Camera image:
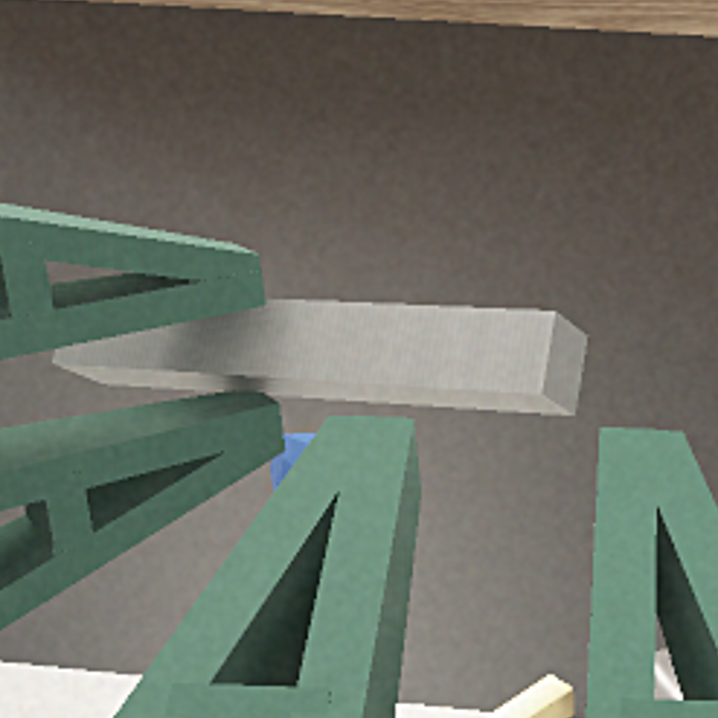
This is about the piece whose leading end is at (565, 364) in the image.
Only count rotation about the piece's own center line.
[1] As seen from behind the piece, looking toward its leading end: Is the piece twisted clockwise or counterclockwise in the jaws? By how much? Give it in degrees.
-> 32 degrees counterclockwise
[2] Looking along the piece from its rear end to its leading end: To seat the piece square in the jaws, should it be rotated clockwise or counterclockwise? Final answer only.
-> Clockwise
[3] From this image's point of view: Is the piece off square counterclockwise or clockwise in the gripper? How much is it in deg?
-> 32 degrees clockwise
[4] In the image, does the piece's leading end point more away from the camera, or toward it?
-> Toward
